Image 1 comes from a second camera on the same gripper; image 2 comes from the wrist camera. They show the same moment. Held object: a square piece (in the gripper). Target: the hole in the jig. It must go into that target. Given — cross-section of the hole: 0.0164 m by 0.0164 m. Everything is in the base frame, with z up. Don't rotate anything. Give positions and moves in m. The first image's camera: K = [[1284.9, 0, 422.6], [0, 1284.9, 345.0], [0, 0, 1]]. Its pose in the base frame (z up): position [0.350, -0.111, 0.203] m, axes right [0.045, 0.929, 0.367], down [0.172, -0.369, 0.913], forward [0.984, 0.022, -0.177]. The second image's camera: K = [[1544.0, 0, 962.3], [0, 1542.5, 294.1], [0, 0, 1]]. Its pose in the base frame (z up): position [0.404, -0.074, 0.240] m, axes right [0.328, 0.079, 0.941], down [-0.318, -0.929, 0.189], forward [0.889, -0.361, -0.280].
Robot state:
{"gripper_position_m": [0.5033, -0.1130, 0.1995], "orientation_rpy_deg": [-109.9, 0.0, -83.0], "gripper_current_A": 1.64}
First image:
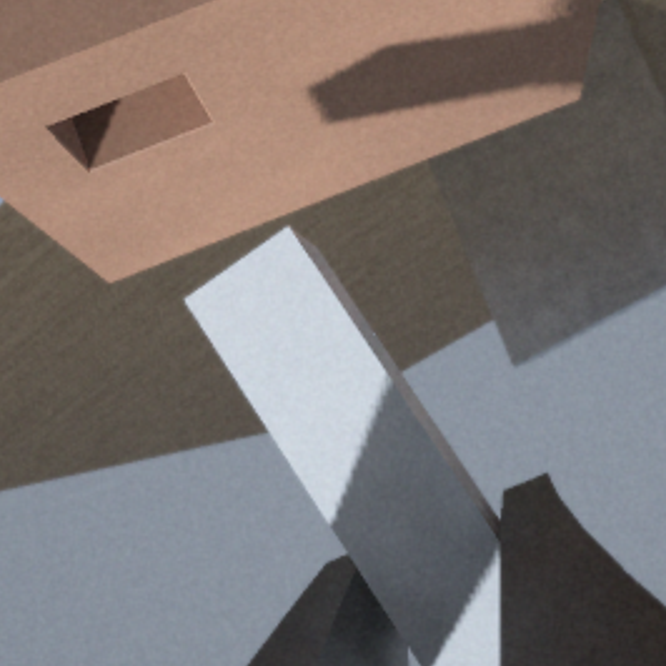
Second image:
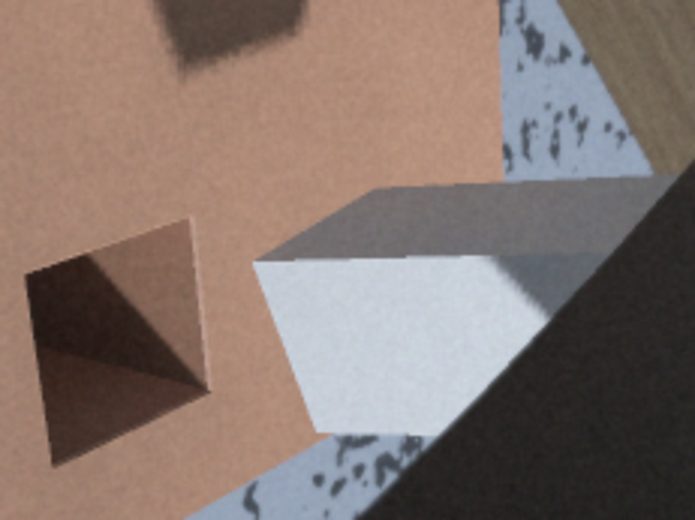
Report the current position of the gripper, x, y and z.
[0.5033, -0.1130, 0.1995]

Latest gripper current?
1.64 A

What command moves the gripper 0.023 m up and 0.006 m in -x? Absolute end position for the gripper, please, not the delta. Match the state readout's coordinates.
[0.4973, -0.1130, 0.2225]
